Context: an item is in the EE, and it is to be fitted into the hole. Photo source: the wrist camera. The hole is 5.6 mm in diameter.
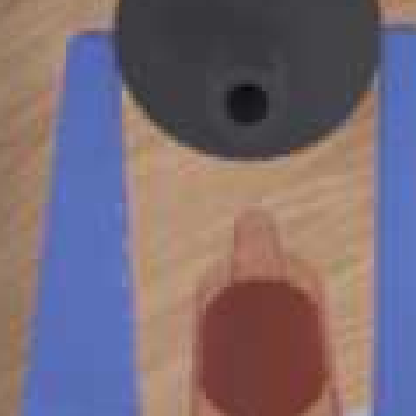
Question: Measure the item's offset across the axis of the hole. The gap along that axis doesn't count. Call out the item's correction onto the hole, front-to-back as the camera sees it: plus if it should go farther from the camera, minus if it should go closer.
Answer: -2 mm
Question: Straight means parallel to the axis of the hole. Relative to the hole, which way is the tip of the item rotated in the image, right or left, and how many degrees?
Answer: Left, 2 degrees
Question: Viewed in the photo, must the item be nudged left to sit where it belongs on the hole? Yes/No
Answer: Yes
